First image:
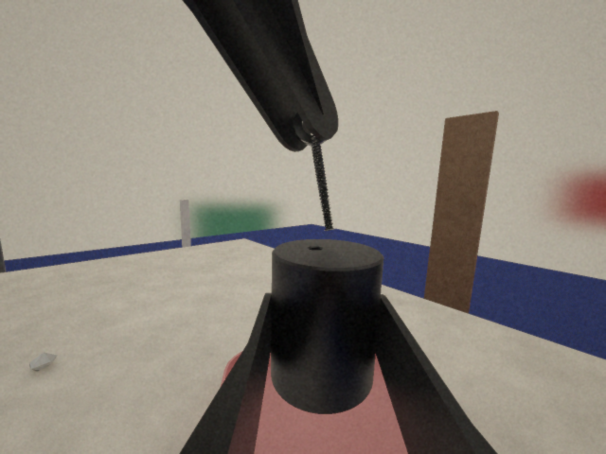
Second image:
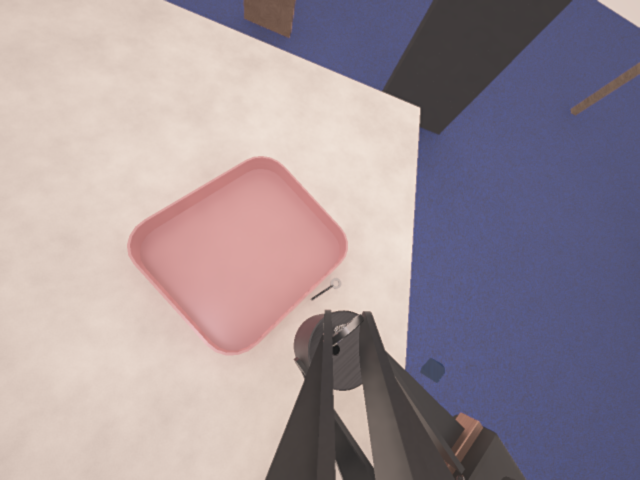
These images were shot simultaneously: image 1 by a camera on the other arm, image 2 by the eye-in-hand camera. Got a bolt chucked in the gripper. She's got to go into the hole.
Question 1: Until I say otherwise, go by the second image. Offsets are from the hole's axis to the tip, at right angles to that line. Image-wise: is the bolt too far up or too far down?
Too far up

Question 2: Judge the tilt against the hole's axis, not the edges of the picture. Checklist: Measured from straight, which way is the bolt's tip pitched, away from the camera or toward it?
The tip is pitched 14° away from the camera.

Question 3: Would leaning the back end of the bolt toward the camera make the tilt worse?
Yes
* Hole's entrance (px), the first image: (315, 248)
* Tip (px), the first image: (329, 230)
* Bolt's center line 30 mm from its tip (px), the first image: (316, 150)
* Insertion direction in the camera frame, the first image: [-0.04, 0.99, 0.17]
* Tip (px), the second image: (338, 330)
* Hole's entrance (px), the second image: (335, 349)
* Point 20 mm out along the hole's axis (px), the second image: (350, 353)
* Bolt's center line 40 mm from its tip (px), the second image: (346, 329)
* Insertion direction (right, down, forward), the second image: [-0.30, 0.30, 0.91]
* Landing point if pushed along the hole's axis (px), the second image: (335, 330)
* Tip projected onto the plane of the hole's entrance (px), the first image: (328, 243)

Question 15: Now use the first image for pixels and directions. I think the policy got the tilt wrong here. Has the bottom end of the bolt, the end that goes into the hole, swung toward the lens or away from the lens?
toward

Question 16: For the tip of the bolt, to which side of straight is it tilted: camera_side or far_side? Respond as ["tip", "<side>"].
["tip", "camera_side"]
